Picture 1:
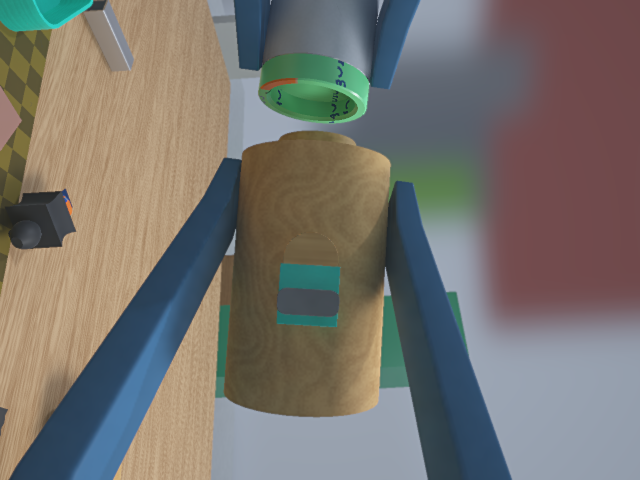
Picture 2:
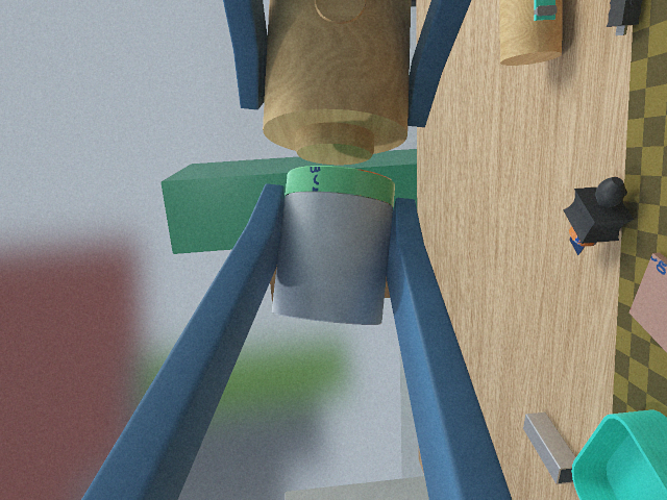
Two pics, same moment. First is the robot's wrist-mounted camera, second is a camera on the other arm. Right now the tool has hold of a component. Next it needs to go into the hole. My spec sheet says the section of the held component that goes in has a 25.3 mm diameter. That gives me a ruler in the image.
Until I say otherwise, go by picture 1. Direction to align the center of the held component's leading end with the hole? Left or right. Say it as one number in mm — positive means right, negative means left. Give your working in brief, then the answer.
Tip at (317, 142), hole at (312, 104)
Gap along the axis ≈ 9.5 mm
Pushed straight in, it lands at (321, 113)
Its miss has a component of 10.4 px right
Scale that way ≈ 3.24 px/mm
Offset = 10.4 / 3.24 = 3.2 mm
=> -3.2
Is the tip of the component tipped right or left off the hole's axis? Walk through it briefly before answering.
Tip at (317, 142)
50 mm back along its center line: (307, 302)
If it were straight, that would be at (296, 301)
The difference has a component of 11.0 px right
At about 3.27 px/mm, that's 11.0 / 3.27 = 3.4 mm
Its tail end leans asin(3.4 / 50) = 4° that way, so its tip points left
=> left
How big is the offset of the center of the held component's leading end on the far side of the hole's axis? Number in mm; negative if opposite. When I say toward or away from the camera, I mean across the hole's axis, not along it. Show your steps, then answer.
Picture 1: tip at (317, 142), hole at (312, 104)
Picture 2: tip at (334, 155), hole at (341, 179)
Let g be the gap along the axis, d the offset away from picture 1's camera, and s the offset to the right in picture 1
s ≈ 3.2 mm
In picture 1 it looks 11.4 mm out along the axis: 0.93 g + 0.36 d = 11.4
In picture 2 it looks 7.6 mm out along the axis: 0.97 g - 0.22 d - 0.01 s = 7.6
Solving: g = 9.5 mm, d = 7.2 mm
=> +7.2
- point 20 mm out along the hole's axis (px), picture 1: (303, 168)
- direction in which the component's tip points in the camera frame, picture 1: [0.06, -0.99, 0.08]
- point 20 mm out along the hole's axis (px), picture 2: (348, 116)
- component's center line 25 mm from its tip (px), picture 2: (337, 79)
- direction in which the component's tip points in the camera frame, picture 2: [-0.04, 1.00, -0.08]
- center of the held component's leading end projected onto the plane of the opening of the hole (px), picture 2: (331, 183)
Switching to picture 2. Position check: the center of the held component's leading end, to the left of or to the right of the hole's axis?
left
